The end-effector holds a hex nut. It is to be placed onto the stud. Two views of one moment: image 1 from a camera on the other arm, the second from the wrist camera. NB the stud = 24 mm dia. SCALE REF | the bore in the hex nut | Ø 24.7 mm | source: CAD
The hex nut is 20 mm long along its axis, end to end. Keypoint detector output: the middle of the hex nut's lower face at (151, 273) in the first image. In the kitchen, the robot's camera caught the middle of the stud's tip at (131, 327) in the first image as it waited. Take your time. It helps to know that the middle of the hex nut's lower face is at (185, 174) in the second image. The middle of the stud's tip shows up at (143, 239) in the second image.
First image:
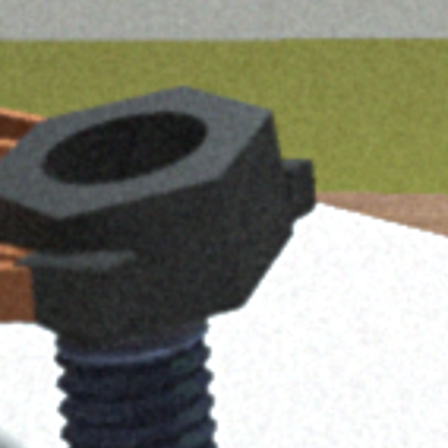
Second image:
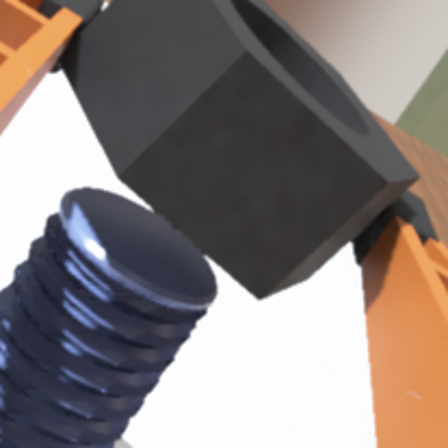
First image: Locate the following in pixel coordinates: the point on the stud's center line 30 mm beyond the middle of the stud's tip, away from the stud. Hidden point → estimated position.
(115, 129)
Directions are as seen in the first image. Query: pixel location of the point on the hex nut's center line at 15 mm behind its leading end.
(132, 180)
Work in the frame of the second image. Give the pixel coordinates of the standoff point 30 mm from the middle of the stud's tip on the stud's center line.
(276, 41)
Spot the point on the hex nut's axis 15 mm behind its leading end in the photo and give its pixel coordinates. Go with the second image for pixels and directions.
(269, 93)
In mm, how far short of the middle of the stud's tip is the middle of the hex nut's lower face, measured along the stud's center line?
8.6 mm
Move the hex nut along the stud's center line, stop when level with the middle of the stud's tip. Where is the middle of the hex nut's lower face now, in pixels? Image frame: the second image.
(149, 228)
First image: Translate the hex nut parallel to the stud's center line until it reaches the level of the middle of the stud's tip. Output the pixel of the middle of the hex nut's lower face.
(156, 329)
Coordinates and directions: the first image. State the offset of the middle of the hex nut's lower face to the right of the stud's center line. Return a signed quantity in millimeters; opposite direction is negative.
3.7
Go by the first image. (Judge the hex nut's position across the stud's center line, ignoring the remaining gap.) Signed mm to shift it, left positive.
3.7 mm
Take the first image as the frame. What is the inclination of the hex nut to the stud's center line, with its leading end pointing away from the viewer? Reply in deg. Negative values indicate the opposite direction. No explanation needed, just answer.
10
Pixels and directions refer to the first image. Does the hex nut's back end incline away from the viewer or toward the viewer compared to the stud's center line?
Toward
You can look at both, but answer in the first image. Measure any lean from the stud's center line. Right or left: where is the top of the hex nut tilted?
left
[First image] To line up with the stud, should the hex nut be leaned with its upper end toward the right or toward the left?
Its upper end should be leaned toward the right.
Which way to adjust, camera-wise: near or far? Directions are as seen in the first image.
Far.
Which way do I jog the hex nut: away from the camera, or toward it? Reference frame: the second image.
toward
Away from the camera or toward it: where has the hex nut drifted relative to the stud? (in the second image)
Away from it
